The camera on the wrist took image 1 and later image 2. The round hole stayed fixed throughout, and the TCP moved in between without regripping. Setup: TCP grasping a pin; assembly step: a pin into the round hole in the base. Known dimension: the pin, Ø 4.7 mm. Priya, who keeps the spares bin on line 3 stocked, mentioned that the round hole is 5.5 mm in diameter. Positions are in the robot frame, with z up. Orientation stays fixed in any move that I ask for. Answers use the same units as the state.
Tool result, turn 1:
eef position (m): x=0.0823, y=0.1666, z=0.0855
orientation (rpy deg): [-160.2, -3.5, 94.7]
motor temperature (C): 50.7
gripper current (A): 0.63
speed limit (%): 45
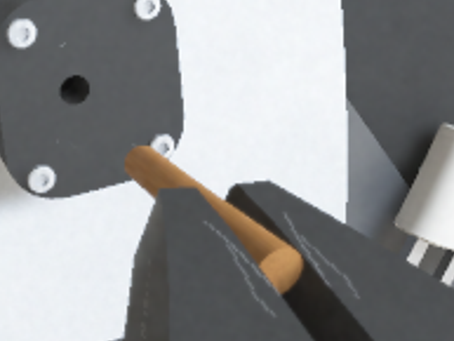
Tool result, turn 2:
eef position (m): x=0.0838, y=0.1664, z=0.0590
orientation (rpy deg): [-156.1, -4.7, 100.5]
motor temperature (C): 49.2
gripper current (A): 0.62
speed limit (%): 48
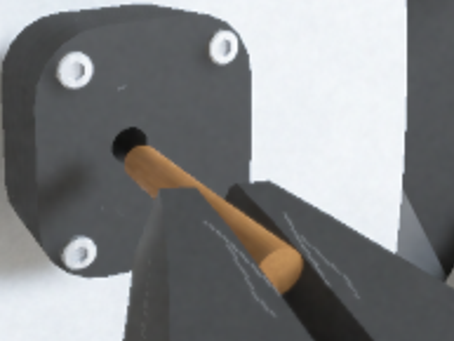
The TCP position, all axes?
x=0.0838, y=0.1664, z=0.0590
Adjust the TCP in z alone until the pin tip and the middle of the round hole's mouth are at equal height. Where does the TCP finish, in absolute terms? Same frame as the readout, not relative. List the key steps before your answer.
Now at x=0.0838, y=0.1664, z=0.0590
Move by x=0.0000, y=0.0000, z=-0.0092
x: 0.0838 + 0.0000 = 0.0838
y: 0.1664 + 0.0000 = 0.1664
z: 0.0590 - 0.0092 = 0.0498
Final answer: x=0.0838, y=0.1664, z=0.0498
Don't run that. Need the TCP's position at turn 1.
x=0.0823, y=0.1666, z=0.0855
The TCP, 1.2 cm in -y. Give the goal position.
x=0.0838, y=0.1544, z=0.0590
